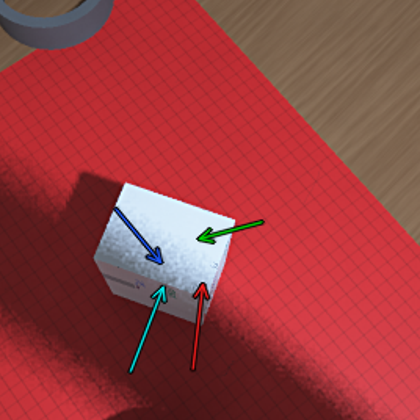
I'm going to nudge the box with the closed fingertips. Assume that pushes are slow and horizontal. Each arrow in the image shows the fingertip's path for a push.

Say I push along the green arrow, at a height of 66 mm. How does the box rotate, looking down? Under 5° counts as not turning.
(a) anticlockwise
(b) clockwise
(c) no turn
c
